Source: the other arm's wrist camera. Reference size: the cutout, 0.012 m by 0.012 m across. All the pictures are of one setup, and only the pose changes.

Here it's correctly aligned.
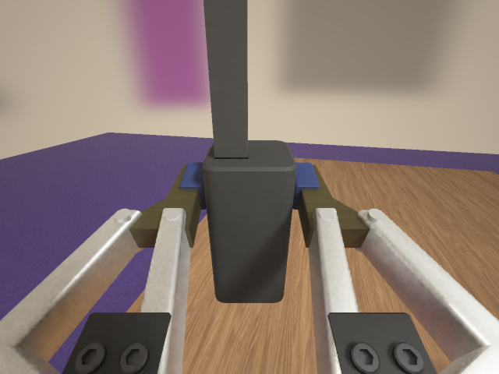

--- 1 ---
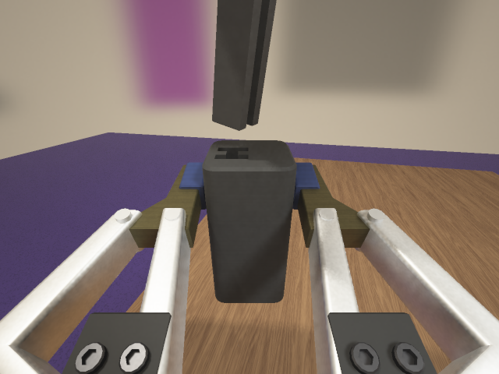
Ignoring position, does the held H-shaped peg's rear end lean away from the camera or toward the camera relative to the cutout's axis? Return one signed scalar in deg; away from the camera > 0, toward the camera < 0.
-4

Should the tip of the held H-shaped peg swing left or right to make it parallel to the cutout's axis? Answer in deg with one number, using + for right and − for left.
+7

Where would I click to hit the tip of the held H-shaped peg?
(235, 123)

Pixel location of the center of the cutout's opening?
(232, 152)

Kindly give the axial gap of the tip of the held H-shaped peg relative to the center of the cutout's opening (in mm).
11.1 mm

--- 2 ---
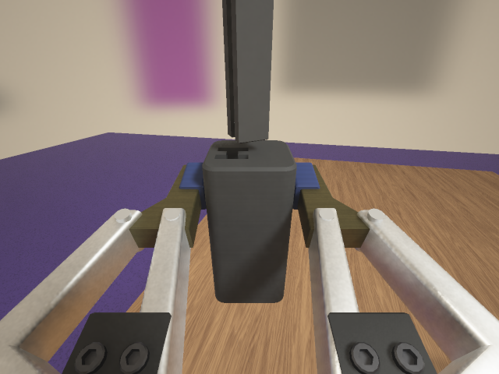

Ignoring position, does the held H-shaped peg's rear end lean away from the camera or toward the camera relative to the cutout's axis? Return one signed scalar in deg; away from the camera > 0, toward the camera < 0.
0

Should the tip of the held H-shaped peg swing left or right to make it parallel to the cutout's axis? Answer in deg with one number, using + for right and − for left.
0

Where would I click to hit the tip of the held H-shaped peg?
(247, 137)

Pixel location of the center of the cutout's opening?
(232, 152)

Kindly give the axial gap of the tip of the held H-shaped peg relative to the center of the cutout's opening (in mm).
4.9 mm

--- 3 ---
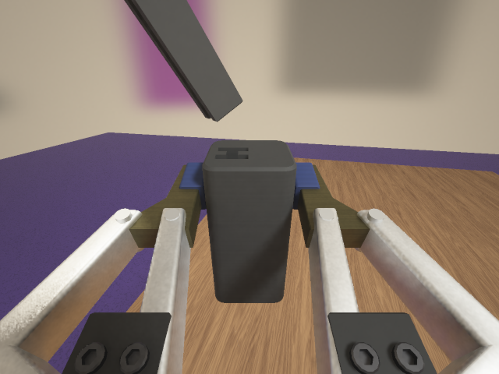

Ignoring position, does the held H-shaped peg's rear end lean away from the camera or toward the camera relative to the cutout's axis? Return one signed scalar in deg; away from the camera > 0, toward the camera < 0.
-9

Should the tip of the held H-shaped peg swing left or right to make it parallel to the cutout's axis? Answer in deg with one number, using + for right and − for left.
-29

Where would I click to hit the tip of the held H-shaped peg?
(223, 110)

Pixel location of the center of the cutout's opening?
(232, 152)

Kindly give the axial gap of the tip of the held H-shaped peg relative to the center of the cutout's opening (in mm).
15.0 mm

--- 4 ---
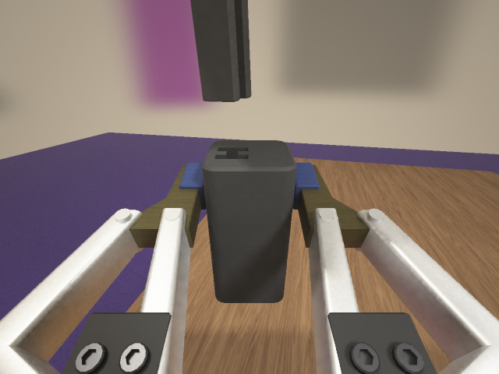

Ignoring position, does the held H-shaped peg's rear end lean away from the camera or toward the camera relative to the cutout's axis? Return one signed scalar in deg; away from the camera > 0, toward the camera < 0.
+1

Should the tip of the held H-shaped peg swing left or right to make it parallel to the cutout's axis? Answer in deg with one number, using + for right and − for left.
-2

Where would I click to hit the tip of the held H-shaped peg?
(227, 99)

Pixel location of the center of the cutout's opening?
(232, 152)

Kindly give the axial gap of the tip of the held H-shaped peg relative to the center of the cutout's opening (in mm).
19.2 mm

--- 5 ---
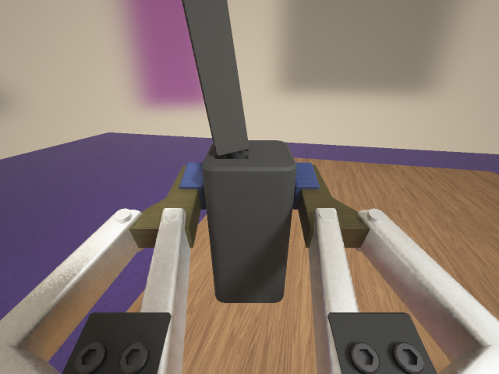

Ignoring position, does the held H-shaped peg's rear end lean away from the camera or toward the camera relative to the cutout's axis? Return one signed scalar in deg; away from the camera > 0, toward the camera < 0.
+1

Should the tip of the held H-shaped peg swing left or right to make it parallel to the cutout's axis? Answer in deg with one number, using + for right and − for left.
-8

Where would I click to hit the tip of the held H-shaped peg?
(231, 148)

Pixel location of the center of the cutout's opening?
(232, 152)

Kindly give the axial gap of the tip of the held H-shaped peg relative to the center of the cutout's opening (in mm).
1.1 mm

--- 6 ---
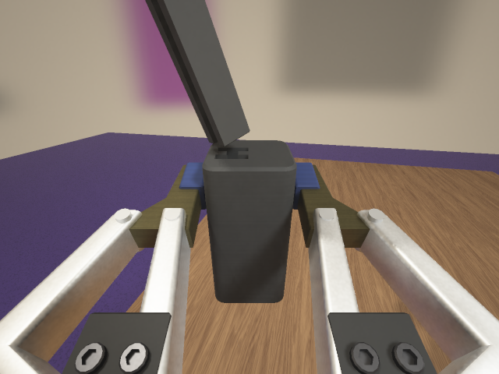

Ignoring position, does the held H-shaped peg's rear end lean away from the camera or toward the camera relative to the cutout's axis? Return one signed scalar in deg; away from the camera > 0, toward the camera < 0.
-2

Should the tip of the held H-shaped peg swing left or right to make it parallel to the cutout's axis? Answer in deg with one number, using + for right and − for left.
-19

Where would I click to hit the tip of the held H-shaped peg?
(229, 137)

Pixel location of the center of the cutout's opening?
(232, 152)

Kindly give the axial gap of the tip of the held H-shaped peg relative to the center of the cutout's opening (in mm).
5.3 mm

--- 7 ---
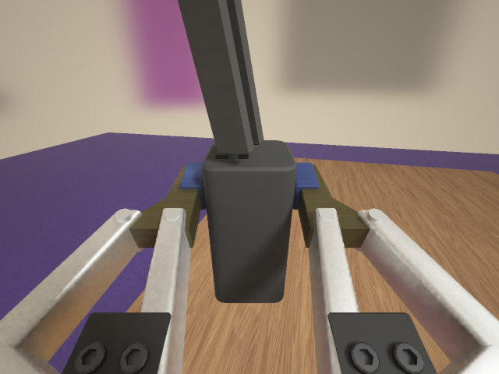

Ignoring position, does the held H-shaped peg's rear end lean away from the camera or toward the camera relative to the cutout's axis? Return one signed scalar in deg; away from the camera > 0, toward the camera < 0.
+1

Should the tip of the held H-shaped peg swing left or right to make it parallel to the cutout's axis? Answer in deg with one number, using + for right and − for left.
-11

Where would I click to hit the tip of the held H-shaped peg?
(241, 147)

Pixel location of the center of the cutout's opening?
(232, 152)

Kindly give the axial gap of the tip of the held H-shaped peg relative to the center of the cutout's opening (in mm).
4.7 mm
